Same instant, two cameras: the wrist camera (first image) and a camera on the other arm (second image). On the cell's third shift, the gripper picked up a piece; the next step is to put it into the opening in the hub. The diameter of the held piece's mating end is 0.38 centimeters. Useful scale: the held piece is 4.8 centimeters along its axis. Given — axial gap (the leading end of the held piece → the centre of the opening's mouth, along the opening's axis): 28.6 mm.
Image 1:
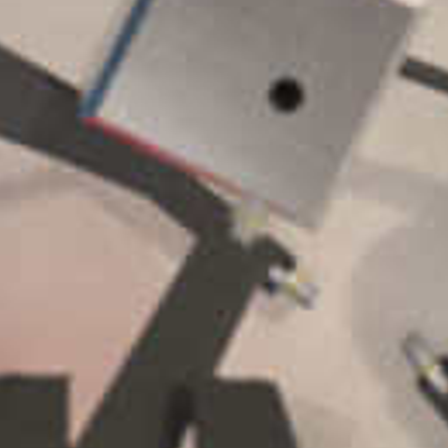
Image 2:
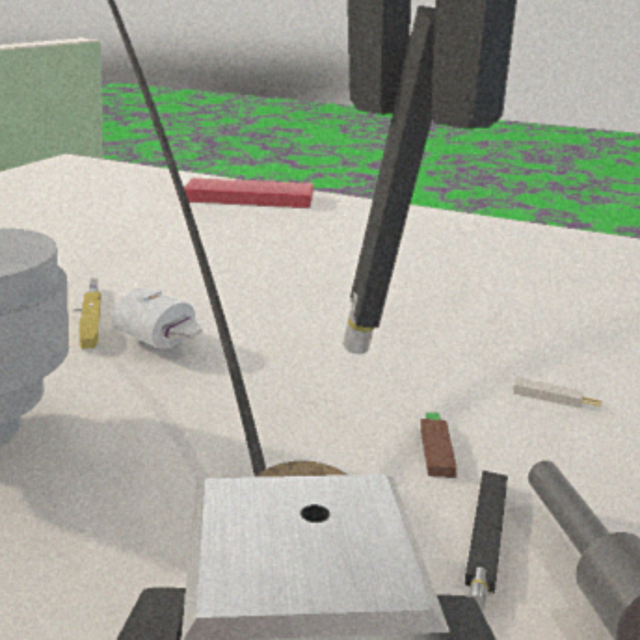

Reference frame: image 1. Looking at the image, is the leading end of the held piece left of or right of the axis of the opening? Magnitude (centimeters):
0.67 cm left

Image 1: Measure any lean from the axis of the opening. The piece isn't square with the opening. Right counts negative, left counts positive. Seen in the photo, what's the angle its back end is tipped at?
17.1°

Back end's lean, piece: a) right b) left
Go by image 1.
b

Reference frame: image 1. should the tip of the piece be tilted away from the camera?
no

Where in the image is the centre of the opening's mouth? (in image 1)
[286, 95]

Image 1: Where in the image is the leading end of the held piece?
[252, 215]

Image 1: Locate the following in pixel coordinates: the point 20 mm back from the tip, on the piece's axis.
[202, 309]

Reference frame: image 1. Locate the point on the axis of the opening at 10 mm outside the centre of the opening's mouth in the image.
[294, 127]

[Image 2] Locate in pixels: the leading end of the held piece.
[355, 346]

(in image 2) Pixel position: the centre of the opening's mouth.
[315, 513]

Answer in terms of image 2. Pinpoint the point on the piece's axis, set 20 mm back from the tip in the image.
[385, 223]

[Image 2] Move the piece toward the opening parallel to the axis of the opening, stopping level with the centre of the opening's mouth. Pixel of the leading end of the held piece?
[350, 534]

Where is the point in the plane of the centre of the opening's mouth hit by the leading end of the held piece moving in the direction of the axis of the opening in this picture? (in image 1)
[234, 110]

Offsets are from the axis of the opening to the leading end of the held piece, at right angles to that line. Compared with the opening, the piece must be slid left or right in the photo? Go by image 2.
Left

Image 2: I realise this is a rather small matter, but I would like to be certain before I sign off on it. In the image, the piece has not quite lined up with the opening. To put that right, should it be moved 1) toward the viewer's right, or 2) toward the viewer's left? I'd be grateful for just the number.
2
